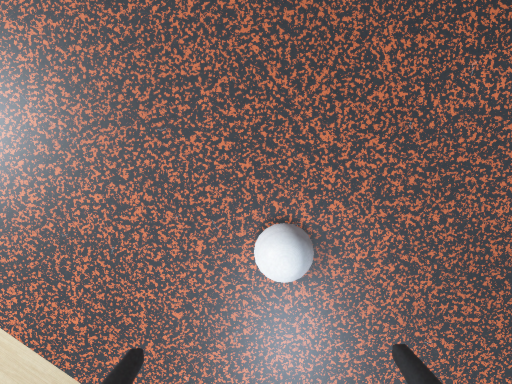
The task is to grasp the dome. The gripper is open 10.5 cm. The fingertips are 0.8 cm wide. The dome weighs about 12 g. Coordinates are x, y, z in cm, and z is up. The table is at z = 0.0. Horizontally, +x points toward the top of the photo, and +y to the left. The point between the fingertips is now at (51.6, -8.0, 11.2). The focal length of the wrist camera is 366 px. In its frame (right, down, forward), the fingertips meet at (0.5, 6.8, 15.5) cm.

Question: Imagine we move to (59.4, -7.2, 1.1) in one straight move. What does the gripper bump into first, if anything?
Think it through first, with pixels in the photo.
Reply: Path of the gripper's tip: (267, 353) to (253, 151)
Height above the table: 11.2 cm to 1.1 cm
Nothing is in the way.
Answer: Nothing
